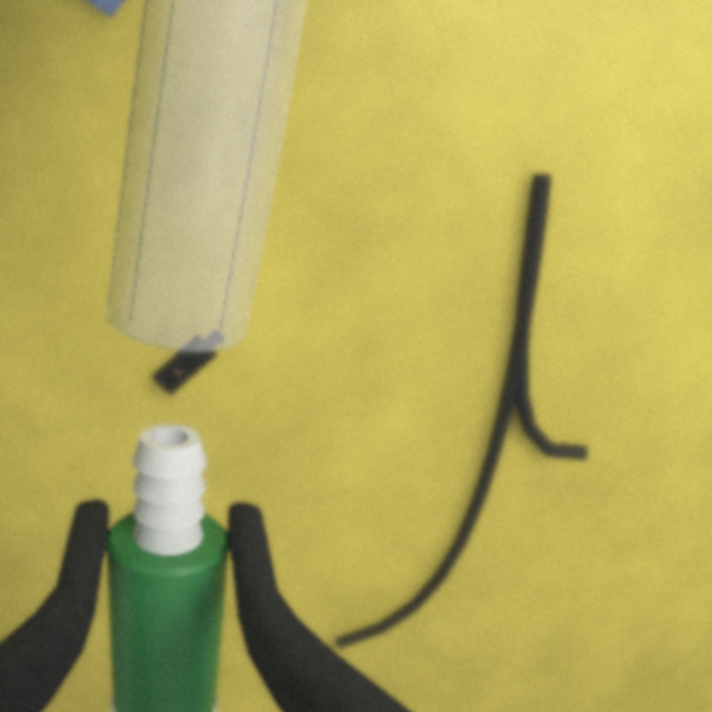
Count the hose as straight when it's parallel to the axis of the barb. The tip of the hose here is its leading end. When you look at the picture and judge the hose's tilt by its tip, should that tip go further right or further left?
The tip should go further right.
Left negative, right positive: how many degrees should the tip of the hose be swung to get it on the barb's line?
7°
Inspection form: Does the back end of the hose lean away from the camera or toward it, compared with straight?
The back end leans 4° toward the camera.
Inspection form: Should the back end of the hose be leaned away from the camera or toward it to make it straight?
The back end should be leaned 4° away from the camera.
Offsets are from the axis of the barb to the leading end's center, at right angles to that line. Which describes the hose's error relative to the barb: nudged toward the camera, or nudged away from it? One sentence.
It's nudged toward the camera.
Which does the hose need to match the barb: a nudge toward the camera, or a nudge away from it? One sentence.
It needs a nudge away from the camera.
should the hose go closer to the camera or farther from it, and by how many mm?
farther from the camera, 5.7 mm
